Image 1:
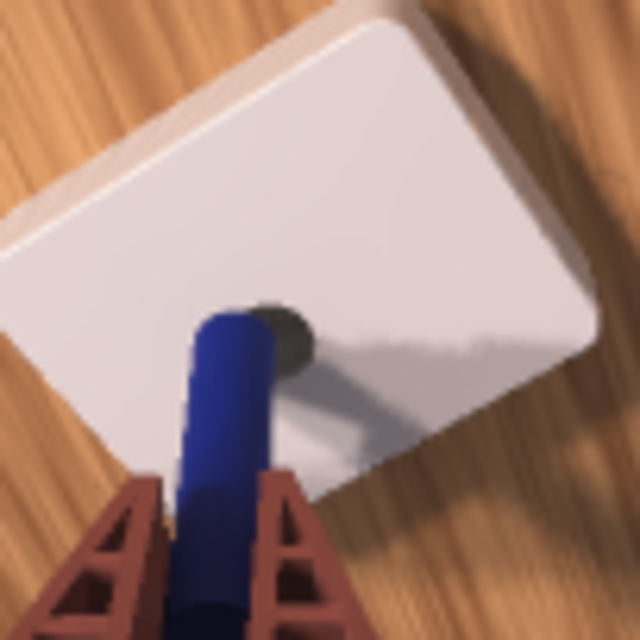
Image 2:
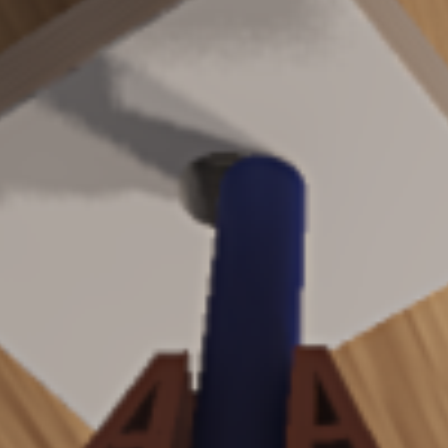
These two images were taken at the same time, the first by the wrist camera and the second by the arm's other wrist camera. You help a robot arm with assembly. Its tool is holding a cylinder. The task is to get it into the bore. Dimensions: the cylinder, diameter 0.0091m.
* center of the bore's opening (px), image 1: (271, 343)
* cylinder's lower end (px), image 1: (234, 346)
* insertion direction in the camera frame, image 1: [-0.06, -0.53, 0.85]
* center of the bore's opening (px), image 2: (224, 191)
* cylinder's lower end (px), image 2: (263, 191)
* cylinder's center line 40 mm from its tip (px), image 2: (244, 431)
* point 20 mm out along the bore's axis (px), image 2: (220, 309)
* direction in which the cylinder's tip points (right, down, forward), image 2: [-0.09, -0.58, 0.81]
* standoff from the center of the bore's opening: 0 mm
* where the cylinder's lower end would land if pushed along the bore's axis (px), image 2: (263, 189)
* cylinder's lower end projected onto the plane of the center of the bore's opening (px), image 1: (234, 344)

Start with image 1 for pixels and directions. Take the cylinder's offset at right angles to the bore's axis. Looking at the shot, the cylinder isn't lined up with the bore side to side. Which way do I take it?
Right

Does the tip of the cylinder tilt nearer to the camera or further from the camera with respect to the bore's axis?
nearer

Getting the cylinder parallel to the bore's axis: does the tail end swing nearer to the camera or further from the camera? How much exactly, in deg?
nearer, 2.9°

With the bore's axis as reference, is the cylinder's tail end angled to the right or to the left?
right

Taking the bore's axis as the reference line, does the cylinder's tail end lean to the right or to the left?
right
